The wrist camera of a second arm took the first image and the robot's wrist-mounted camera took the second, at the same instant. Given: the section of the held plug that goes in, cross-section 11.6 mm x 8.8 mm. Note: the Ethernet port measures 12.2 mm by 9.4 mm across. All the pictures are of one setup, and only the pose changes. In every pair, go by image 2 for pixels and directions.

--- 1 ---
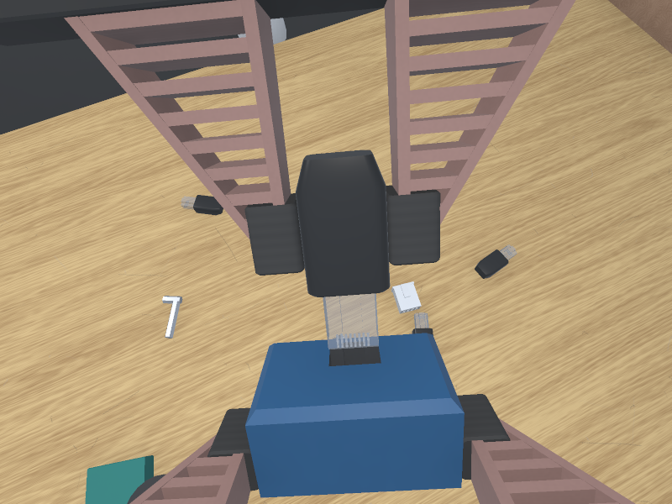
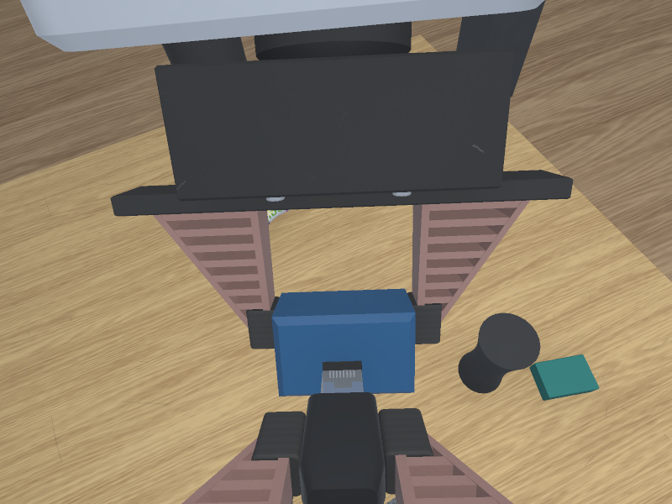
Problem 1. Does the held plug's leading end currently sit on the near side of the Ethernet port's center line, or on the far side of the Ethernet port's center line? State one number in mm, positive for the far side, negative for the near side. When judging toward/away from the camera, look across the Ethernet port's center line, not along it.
0
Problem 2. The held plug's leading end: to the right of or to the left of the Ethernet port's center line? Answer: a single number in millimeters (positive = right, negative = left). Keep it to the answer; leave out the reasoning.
0
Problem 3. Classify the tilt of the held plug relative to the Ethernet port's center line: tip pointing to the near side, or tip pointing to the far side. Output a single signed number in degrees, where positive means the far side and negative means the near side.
0
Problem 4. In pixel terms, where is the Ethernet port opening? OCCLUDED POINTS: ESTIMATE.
[342, 371]
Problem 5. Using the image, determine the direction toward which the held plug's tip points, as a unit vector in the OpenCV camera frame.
[0.01, -0.26, 0.97]

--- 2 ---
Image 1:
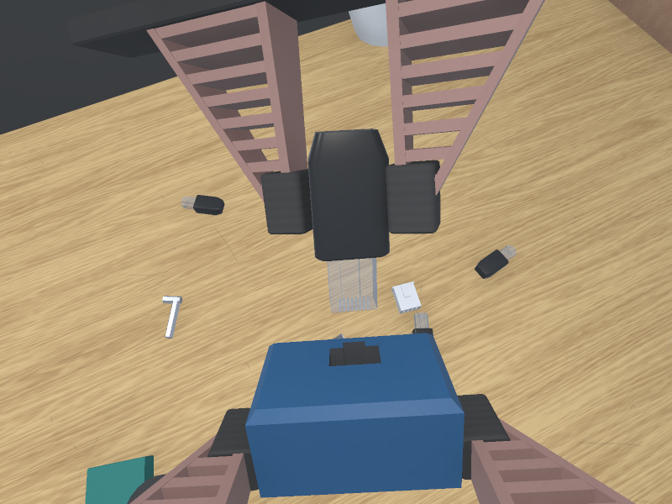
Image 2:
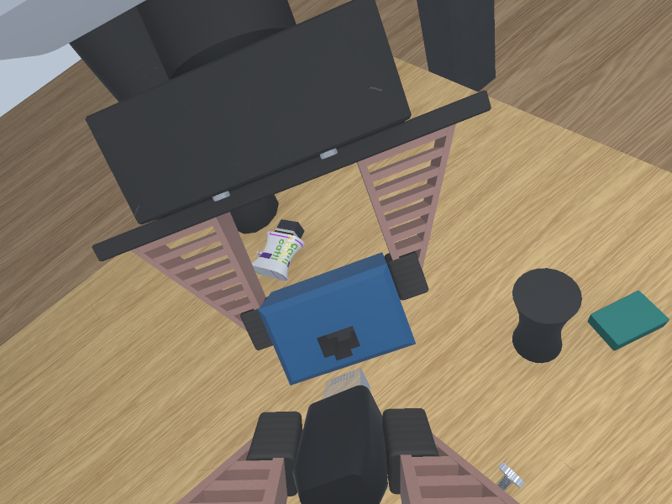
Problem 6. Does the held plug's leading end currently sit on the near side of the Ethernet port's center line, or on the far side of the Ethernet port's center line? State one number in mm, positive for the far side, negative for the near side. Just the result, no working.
9
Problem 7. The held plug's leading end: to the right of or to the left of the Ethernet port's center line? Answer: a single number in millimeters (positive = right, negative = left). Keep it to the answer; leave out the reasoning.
4
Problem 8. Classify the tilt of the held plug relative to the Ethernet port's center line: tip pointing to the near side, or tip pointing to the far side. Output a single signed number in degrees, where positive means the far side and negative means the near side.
-2
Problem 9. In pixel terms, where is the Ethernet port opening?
[338, 342]
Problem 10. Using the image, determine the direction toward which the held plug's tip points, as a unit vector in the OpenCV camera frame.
[0.07, -0.20, 0.98]

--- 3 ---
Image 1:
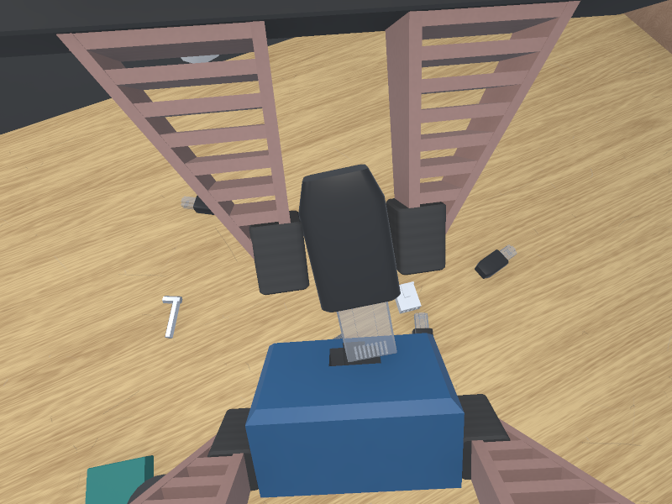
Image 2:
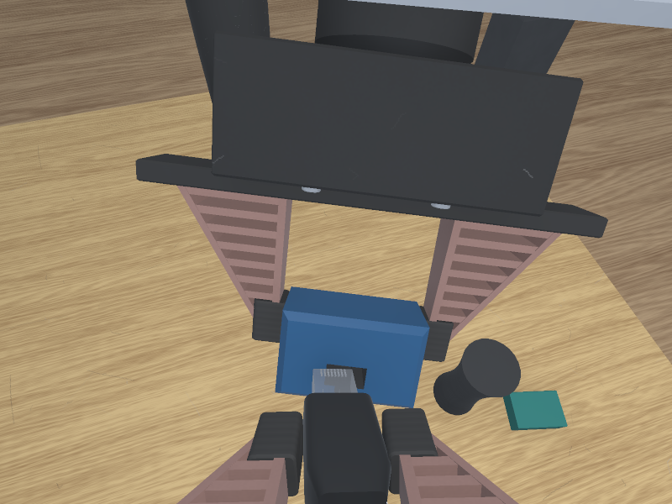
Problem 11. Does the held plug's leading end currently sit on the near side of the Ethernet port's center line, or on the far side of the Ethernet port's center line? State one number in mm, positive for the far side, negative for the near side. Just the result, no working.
0
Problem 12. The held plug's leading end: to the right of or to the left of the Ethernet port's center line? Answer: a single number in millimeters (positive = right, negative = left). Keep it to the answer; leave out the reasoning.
-4
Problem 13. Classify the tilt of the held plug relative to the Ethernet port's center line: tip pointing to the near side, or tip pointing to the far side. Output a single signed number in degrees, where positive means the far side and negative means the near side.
-2
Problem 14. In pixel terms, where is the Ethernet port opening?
[345, 376]
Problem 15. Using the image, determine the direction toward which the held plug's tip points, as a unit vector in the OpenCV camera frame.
[-0.10, -0.29, 0.95]

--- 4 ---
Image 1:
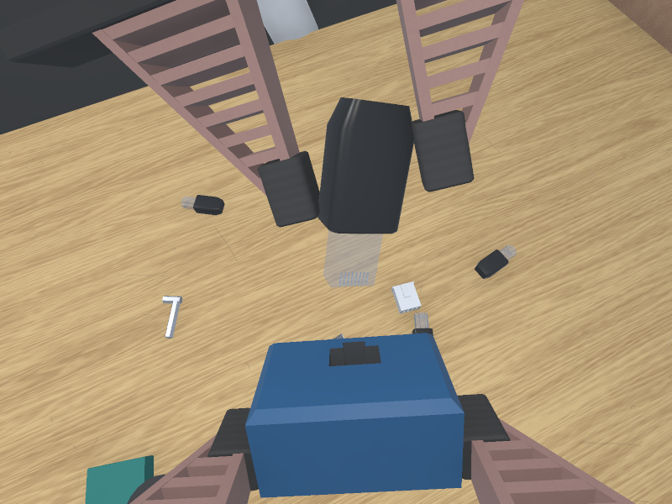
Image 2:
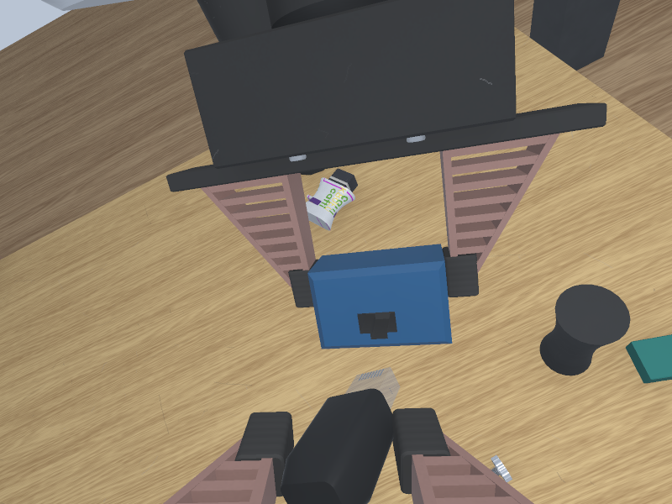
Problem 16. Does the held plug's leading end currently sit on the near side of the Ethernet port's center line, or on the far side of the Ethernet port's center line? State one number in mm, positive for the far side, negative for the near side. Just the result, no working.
11
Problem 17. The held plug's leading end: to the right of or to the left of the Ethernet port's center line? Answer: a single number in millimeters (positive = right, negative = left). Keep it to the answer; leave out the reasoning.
4
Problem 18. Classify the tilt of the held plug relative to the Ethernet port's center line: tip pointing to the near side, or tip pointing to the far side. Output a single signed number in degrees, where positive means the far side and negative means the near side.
-3
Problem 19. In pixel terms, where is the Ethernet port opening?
[377, 322]
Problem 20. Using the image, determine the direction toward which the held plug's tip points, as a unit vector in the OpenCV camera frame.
[0.39, -0.28, 0.88]
